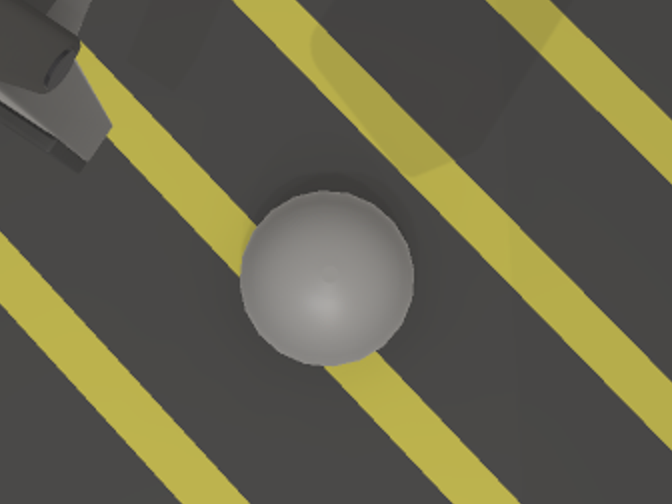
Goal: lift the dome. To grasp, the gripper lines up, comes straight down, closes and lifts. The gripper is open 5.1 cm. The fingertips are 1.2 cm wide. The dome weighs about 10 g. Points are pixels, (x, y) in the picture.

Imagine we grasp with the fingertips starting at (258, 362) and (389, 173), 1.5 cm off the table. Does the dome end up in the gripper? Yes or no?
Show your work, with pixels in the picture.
Way in: clear.
The fingers overlap it by 0.5 cm from their tips.
They meet a corner or a slope.
That's too steep for friction to hold.
Answer: No
